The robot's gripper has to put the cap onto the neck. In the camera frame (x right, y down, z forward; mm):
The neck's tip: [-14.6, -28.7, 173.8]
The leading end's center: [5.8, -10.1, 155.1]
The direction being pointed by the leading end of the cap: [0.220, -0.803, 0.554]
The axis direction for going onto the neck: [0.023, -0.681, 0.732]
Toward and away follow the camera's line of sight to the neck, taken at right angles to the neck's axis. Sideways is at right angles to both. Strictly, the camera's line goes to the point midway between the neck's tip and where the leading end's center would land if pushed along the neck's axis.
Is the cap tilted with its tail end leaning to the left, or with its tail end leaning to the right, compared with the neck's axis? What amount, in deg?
left, 10°

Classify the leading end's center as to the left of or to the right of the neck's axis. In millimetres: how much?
right, 21 mm

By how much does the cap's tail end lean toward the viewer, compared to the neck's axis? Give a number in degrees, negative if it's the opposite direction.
-13
